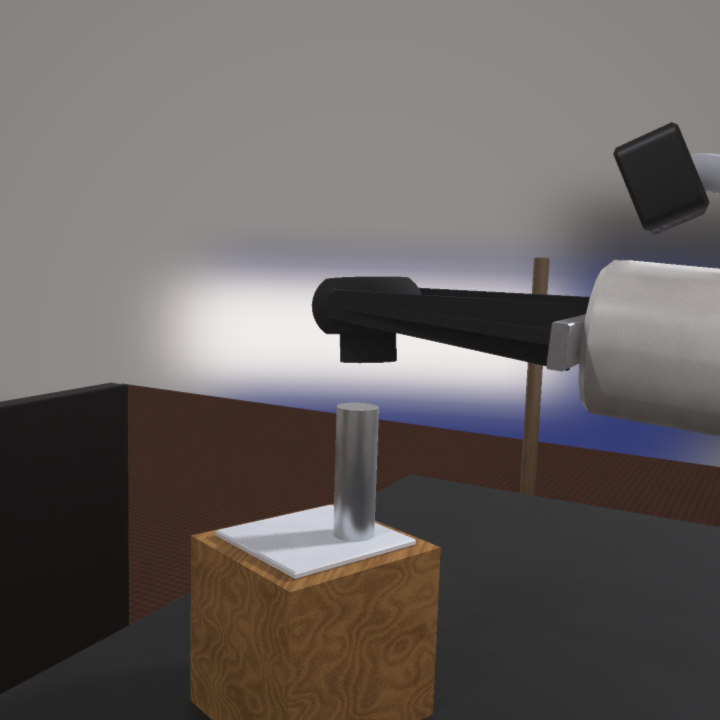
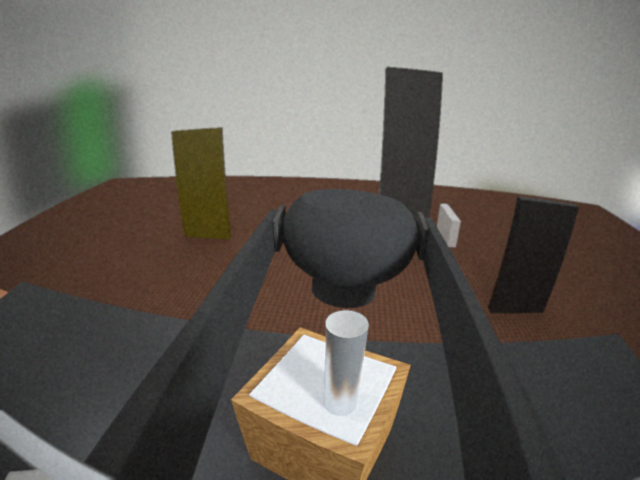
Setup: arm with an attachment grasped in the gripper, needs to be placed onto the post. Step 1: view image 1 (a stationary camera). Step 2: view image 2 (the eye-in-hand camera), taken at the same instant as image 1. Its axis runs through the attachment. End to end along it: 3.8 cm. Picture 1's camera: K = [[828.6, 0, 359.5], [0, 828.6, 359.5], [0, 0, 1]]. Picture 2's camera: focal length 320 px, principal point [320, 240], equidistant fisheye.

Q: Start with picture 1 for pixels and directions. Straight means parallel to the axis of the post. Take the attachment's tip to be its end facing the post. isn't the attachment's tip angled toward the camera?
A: yes

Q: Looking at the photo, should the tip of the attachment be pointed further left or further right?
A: It should be pointed further left.

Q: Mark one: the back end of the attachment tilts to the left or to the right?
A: left

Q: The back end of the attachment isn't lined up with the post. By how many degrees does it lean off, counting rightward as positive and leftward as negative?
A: -3°

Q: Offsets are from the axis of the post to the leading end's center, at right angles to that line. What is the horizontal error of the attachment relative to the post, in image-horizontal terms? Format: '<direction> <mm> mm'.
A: right 4.2 mm

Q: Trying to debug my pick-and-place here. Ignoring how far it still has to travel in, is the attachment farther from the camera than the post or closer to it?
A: Closer

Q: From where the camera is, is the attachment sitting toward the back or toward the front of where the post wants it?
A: front

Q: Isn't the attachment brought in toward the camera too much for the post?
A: Yes
